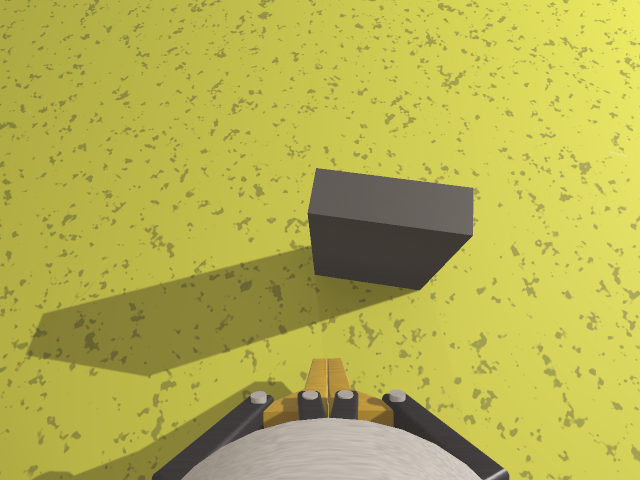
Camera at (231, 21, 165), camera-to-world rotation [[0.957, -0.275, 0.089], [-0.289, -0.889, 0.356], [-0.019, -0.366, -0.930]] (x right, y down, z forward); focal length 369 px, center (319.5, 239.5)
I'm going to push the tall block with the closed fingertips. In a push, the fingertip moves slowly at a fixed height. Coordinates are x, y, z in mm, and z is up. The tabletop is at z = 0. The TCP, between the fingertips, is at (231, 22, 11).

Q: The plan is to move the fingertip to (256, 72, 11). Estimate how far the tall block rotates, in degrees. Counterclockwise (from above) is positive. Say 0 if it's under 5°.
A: -25

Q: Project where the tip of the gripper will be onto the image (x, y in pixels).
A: (348, 249)

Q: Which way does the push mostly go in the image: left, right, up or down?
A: up

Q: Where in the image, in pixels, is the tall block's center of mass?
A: (377, 240)
